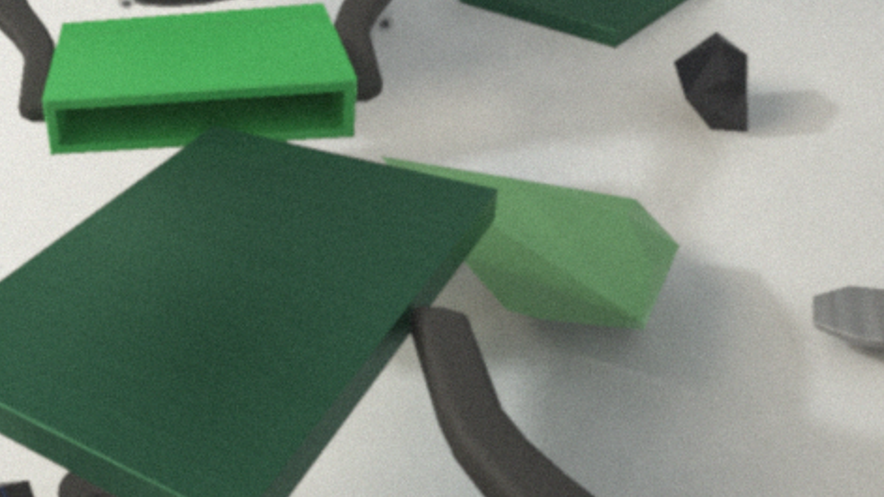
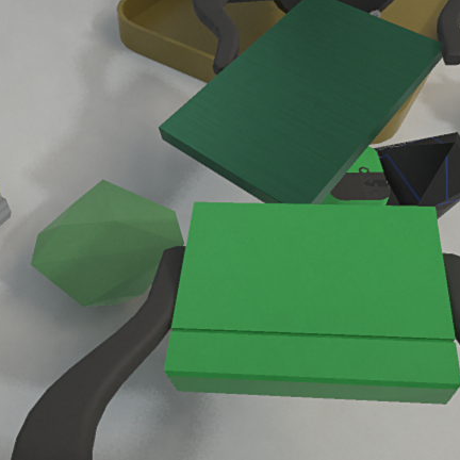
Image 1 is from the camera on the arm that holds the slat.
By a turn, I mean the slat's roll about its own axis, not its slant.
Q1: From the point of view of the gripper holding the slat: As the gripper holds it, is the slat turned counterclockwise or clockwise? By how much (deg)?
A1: counterclockwise, 4°
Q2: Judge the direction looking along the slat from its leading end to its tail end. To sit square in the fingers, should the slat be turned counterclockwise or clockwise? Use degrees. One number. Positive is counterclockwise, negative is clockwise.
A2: 4
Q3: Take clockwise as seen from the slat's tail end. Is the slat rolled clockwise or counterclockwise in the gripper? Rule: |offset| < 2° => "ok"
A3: counterclockwise
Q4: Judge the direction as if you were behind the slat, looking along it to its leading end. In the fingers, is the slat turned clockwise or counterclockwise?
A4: counterclockwise
